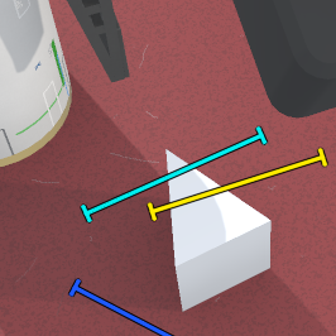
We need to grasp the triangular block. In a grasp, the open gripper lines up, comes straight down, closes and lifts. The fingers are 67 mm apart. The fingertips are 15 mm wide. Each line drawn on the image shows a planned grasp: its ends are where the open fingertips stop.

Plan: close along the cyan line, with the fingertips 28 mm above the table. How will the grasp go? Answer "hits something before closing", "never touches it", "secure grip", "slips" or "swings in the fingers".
secure grip
